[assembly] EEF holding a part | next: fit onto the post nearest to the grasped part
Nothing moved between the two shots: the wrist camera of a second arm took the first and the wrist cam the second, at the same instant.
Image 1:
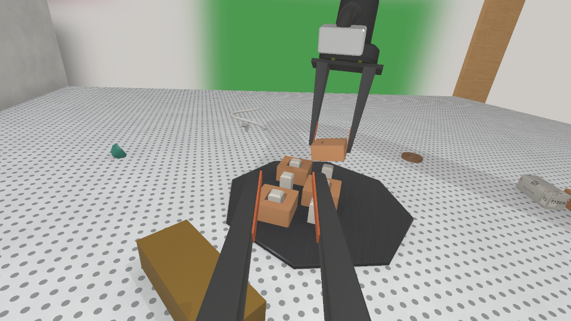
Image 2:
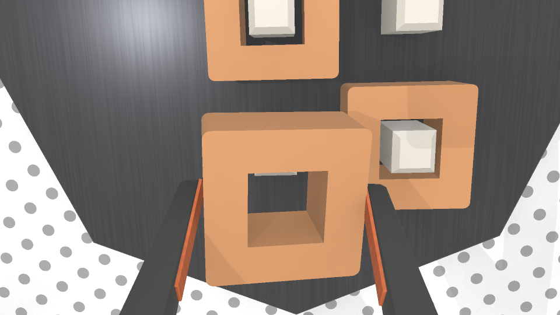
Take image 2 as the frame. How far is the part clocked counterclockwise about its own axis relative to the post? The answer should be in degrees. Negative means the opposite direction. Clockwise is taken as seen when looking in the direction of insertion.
-2
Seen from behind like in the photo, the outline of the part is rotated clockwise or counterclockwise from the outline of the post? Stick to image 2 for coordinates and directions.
clockwise
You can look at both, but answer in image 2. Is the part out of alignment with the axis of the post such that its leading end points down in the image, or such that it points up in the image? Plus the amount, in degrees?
5° up
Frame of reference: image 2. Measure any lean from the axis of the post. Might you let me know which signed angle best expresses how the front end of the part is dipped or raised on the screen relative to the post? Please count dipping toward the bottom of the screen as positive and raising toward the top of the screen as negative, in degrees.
-5°
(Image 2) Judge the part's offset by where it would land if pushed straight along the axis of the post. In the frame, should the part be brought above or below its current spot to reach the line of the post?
Above
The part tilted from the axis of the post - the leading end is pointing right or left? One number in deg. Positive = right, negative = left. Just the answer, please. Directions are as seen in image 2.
-11
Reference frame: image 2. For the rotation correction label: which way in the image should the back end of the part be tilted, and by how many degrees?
Left, 11°
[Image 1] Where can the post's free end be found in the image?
[328, 165]
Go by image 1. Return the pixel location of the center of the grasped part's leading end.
[329, 156]
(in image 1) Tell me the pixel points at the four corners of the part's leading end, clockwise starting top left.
[317, 152], [347, 152], [344, 161], [311, 160]
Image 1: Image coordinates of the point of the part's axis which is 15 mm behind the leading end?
[329, 145]
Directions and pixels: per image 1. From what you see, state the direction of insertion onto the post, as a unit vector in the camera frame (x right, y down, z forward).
[-0.08, 0.91, 0.41]
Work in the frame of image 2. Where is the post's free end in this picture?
[275, 156]
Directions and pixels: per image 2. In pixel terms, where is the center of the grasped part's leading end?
[274, 181]
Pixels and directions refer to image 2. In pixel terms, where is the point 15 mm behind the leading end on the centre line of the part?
[283, 201]
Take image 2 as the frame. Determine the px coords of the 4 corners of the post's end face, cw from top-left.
[259, 141], [290, 140], [290, 170], [260, 171]
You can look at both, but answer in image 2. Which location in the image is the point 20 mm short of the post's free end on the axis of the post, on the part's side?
[273, 172]
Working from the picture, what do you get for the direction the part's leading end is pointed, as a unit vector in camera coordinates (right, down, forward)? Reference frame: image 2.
[-0.17, -0.31, 0.94]
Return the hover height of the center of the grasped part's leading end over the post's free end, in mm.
12
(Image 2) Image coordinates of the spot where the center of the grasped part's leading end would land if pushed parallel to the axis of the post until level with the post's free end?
[275, 171]
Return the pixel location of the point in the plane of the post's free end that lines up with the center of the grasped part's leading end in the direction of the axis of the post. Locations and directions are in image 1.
[328, 164]
